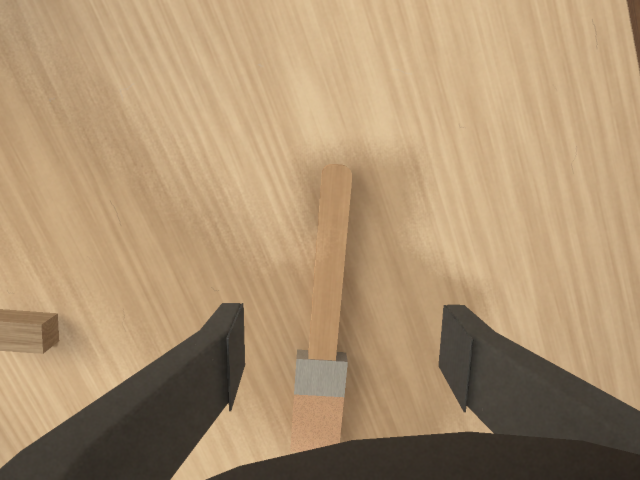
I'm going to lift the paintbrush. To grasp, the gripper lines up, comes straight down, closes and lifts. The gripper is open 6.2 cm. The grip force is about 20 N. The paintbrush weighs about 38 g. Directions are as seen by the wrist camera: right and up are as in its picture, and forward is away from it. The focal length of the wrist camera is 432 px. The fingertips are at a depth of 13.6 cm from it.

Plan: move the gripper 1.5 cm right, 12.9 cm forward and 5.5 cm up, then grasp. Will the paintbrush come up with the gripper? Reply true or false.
true

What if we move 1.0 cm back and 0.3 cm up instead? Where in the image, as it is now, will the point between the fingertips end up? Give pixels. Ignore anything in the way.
(344, 333)

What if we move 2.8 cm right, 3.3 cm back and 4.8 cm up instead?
(468, 166)

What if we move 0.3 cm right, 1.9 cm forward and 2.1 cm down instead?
(349, 382)

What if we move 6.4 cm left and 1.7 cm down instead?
(140, 389)

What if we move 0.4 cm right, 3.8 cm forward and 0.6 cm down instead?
(348, 330)

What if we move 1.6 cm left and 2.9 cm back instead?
(285, 361)

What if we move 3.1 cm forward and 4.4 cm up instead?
(338, 204)

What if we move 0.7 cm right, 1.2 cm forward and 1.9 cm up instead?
(360, 273)
